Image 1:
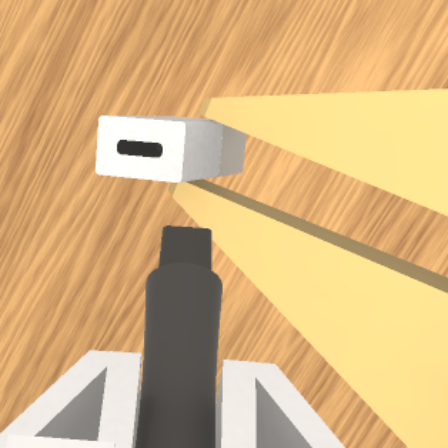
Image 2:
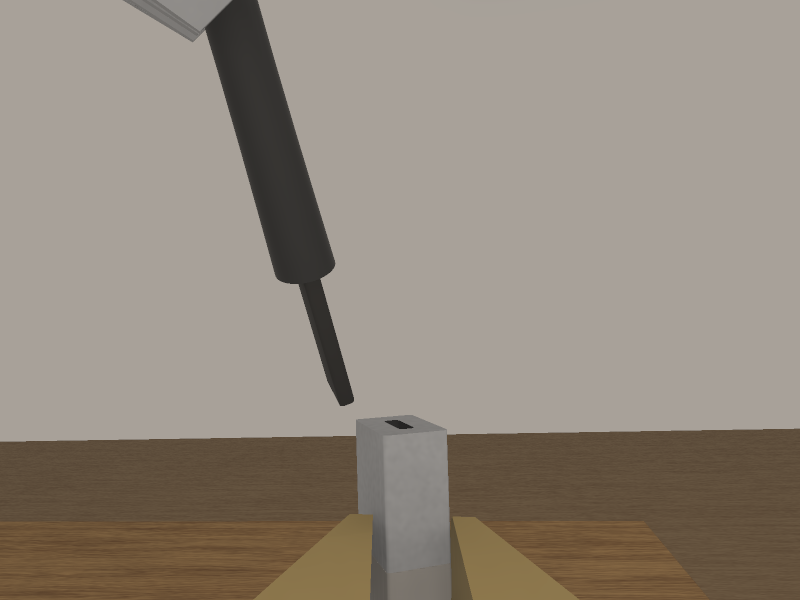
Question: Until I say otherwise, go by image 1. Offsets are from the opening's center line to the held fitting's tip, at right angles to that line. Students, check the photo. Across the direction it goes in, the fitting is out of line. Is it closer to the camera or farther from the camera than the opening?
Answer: Closer

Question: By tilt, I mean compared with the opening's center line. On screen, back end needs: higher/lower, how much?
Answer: Higher, 22°

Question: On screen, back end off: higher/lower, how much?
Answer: Lower, 22°

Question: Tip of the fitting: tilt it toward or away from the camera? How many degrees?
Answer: Toward, 16°

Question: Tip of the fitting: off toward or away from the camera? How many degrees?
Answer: Away, 16°

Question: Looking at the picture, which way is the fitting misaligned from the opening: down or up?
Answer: Down

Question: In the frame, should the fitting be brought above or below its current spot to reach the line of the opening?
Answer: Above

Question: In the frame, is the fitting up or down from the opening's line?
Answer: It's down from the line in the frame.
